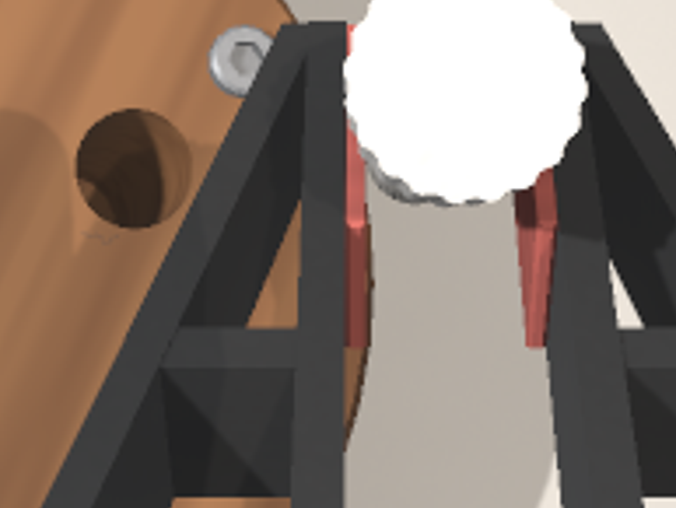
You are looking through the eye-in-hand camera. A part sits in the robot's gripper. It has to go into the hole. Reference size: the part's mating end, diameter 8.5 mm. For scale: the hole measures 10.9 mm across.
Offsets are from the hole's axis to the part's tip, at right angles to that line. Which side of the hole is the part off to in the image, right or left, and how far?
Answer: Right, 20.8 mm
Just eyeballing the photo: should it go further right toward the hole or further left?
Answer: It should go further left.
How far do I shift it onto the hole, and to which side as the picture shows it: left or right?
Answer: 20.8 mm to the left
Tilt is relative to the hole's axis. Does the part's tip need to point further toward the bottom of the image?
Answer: Yes
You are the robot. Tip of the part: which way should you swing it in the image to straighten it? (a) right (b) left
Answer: b
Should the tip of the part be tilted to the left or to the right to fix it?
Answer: The tip should be tilted to the left.
